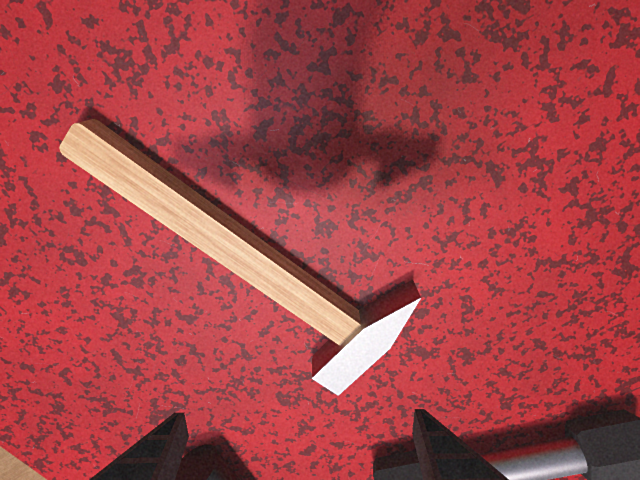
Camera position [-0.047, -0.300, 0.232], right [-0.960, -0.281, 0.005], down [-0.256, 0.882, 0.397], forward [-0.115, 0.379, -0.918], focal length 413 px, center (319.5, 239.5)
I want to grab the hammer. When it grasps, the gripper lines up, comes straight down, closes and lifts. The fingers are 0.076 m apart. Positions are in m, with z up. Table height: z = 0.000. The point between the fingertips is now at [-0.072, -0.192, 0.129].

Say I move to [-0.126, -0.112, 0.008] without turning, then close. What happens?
A finger catches its edge, and pushes it aside.

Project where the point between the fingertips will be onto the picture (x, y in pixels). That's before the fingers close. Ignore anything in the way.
[352, 380]

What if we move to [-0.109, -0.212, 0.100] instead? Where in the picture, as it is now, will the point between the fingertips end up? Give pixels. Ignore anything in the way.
[408, 345]

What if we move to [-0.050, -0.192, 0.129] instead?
[235, 409]
